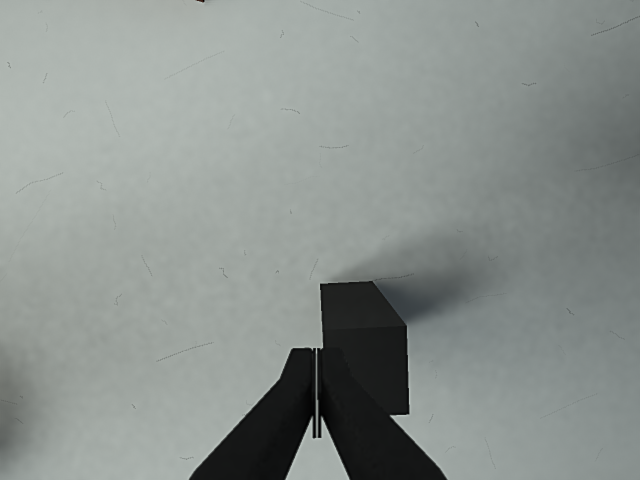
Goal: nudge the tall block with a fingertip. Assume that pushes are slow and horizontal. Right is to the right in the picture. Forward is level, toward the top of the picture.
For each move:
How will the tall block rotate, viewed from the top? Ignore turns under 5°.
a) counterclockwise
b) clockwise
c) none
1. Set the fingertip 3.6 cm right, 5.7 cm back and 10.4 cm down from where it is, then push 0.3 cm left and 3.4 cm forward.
a
